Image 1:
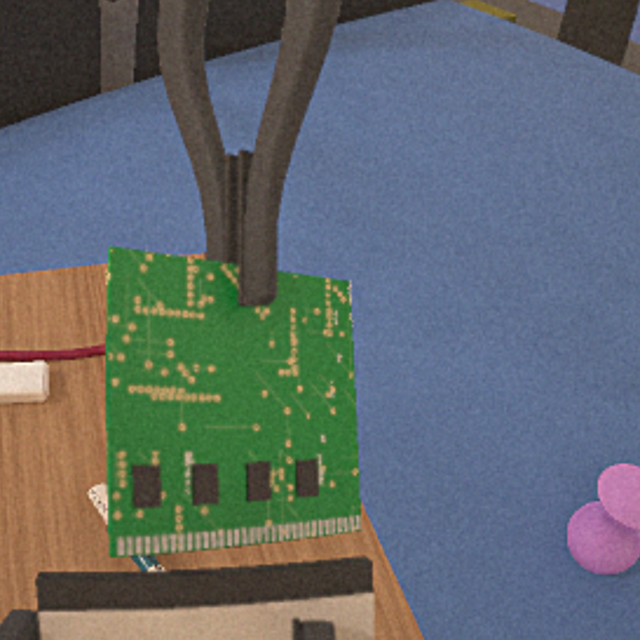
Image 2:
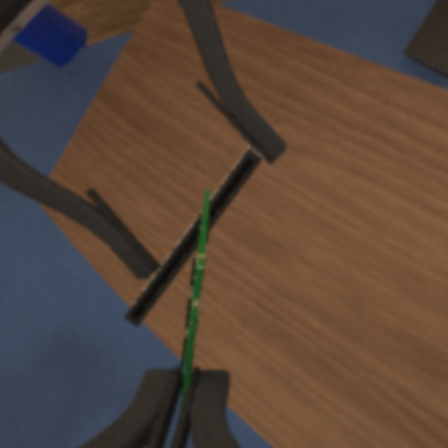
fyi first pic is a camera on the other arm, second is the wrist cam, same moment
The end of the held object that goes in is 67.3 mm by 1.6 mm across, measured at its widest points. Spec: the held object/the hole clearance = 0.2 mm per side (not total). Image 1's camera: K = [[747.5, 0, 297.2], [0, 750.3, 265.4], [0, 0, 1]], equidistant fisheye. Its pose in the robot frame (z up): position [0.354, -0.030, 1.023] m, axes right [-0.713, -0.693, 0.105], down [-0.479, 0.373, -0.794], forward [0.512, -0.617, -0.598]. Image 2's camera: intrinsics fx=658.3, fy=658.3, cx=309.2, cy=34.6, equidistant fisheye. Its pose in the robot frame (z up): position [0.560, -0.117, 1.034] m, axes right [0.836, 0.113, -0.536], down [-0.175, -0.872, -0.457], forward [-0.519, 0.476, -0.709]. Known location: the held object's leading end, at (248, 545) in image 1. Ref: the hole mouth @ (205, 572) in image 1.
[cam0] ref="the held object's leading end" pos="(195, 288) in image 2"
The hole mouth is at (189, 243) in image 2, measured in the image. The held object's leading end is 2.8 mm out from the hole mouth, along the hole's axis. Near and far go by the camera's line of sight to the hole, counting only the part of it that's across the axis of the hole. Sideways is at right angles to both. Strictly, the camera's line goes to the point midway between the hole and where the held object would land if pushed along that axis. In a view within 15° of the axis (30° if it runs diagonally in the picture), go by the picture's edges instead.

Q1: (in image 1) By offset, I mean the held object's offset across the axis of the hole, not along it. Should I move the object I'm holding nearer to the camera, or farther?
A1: I should move it nearer.
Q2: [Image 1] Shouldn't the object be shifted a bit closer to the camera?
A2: Yes
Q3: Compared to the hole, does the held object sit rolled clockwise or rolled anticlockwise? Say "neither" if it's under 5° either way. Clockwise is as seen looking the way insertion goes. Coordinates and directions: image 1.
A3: anticlockwise
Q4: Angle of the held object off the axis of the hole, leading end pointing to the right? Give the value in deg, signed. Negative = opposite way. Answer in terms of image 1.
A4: -1
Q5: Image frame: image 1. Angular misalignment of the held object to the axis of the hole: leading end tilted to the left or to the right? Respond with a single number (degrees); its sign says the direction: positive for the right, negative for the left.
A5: -1
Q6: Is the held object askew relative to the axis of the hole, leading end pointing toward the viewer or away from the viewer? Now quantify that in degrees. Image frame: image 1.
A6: toward, 8°
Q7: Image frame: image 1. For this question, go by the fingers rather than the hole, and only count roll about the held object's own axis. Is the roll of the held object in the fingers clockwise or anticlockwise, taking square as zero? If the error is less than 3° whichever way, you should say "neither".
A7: clockwise
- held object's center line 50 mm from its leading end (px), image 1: (242, 325)
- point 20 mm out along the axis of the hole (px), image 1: (200, 480)
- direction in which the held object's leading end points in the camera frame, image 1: [0.04, 0.97, -0.24]
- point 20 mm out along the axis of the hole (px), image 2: (179, 260)
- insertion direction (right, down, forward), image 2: [-0.03, 0.06, 1.00]
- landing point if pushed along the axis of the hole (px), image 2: (196, 285)
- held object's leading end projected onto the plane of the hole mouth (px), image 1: (249, 557)
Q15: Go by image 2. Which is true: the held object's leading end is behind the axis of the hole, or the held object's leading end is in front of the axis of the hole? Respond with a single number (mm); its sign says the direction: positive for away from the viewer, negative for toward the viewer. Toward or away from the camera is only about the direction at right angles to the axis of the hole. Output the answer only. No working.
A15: 12.0
